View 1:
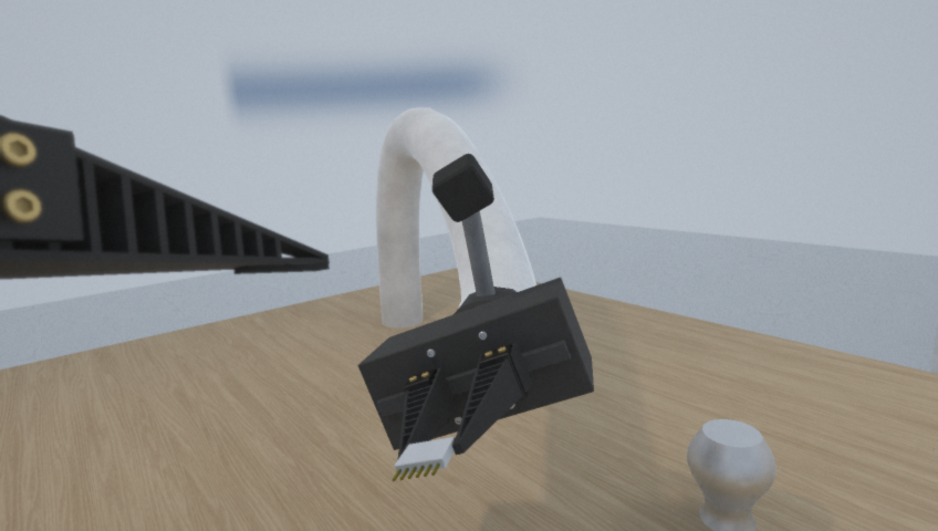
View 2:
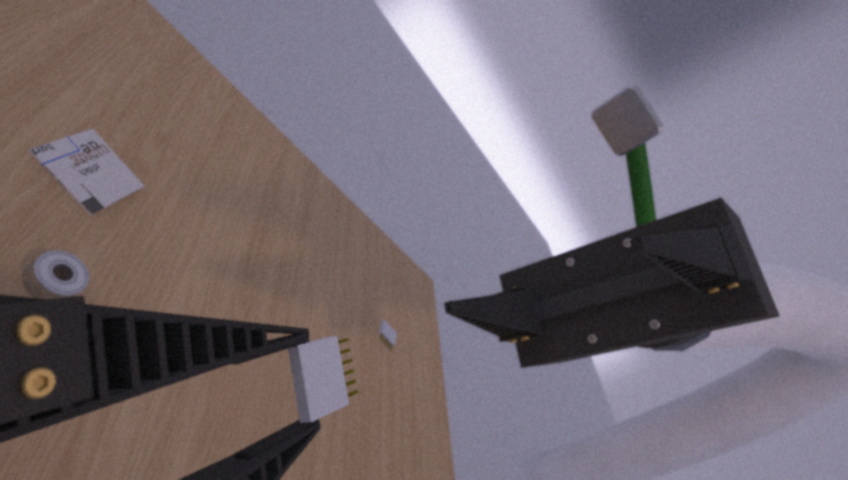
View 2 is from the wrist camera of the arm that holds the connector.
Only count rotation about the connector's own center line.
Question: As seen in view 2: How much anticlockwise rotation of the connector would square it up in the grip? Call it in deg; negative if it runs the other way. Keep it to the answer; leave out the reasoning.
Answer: -6
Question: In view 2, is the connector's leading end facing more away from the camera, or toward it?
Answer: Away
